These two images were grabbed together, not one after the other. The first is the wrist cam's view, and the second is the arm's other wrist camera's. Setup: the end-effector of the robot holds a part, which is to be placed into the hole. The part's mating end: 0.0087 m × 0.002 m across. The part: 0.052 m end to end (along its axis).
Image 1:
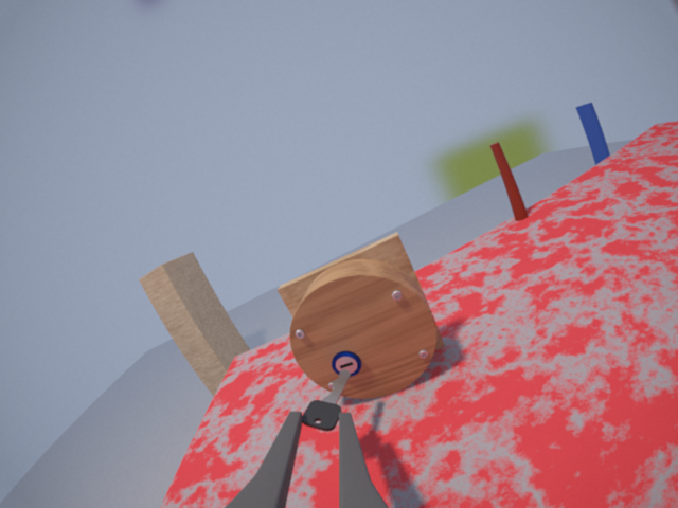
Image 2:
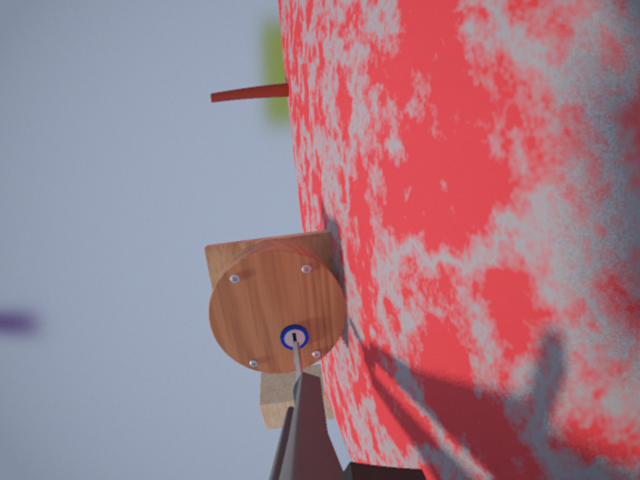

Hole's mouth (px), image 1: [346, 365]
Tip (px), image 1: [345, 370]
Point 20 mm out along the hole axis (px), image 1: [343, 383]
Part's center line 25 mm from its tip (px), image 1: [332, 395]
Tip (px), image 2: [295, 343]
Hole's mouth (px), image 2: [294, 338]
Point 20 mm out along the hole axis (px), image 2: [298, 353]
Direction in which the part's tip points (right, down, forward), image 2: [-0.15, -0.40, 0.91]
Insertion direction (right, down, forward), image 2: [-0.19, -0.18, 0.96]
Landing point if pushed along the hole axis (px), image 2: [294, 338]
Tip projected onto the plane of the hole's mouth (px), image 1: [346, 365]
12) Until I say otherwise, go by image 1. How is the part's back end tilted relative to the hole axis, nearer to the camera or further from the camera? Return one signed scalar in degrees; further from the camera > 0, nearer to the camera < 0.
4
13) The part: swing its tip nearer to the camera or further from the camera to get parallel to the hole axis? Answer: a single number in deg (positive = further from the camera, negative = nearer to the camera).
4
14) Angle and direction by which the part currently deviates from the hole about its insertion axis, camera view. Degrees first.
26° clockwise
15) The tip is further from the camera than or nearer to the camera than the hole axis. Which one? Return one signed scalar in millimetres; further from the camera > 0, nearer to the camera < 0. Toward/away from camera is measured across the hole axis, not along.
-0.3
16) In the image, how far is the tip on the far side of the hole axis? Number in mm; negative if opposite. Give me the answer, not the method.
-0.3
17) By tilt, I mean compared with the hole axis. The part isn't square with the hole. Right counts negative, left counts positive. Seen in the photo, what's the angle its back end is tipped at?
12°
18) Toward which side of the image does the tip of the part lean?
Right
